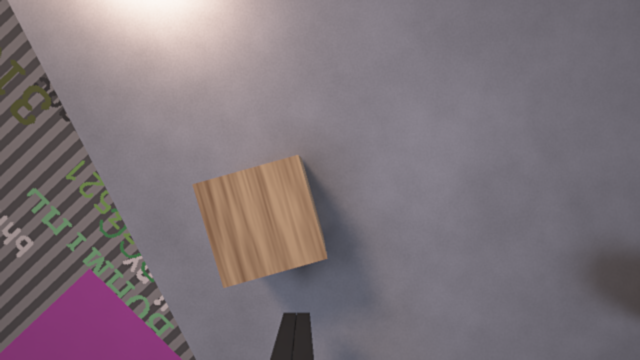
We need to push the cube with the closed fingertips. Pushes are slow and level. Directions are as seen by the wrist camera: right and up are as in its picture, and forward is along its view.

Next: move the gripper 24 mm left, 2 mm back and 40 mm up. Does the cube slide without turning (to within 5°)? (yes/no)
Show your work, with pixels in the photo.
The push goes from (296, 323) to (237, 229).
In the photo, it goes mostly up.
The center of mass is at (268, 213). Projected to the push's height, it's at (264, 217).
The push's line passes left of the center of mass.
Pushing up, left of the center of mass, turns it clockwise.
Answer: no

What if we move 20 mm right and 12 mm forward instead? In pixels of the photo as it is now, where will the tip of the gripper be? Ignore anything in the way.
(342, 312)
